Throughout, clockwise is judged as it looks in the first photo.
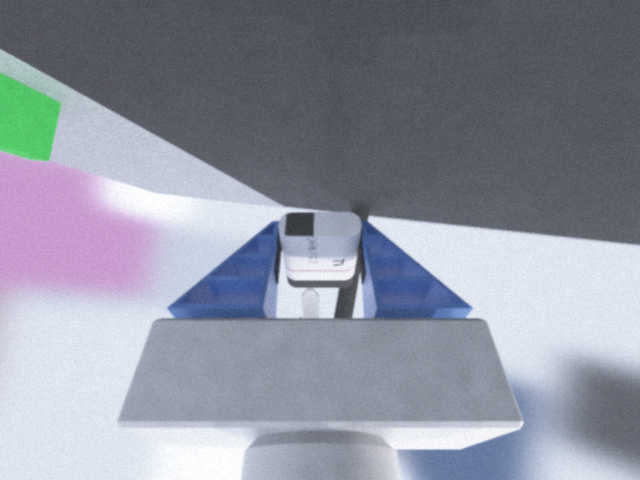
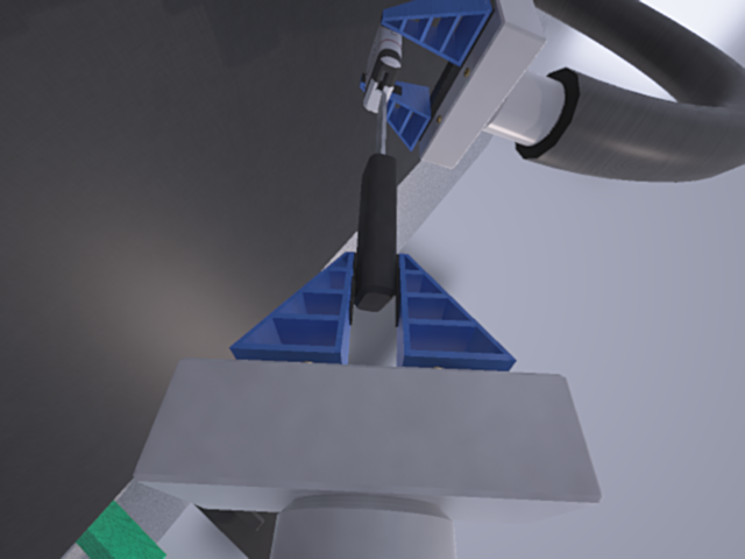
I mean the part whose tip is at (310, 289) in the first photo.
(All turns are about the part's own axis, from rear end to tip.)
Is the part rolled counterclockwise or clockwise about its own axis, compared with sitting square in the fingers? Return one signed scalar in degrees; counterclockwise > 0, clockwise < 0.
17
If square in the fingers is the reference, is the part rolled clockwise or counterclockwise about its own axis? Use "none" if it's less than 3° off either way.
Counterclockwise
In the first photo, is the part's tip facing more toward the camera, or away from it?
Toward
